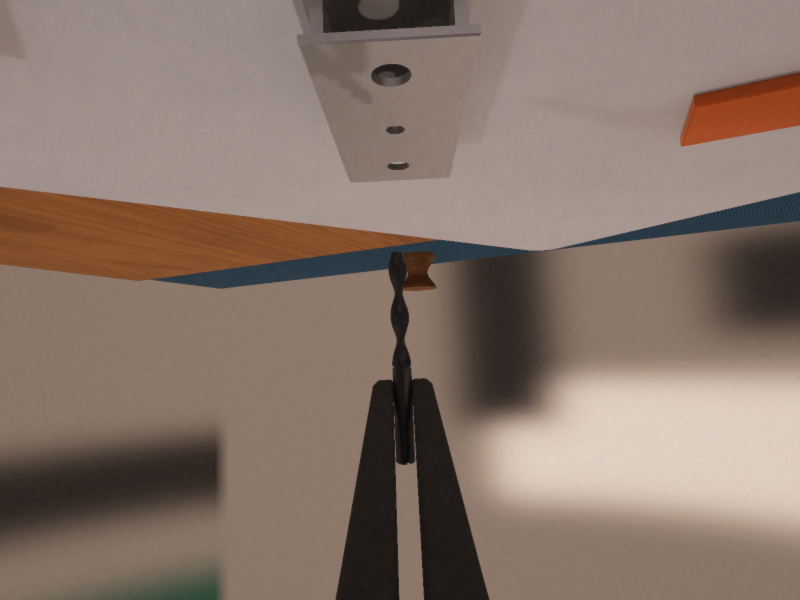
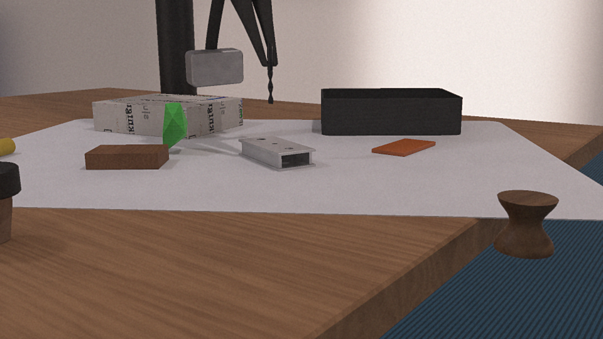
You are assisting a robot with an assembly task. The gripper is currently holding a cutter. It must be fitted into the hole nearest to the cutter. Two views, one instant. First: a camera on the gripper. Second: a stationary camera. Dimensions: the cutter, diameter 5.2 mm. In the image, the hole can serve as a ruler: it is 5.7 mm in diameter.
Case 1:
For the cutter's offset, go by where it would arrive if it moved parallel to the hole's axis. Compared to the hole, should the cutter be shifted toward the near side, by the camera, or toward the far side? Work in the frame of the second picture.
Toward the near side, 3.5 mm.
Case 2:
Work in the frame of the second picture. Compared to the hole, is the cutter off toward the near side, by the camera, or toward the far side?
Toward the far side, 3.5 mm.
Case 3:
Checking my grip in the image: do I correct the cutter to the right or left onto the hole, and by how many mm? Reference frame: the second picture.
Right, 2.9 mm
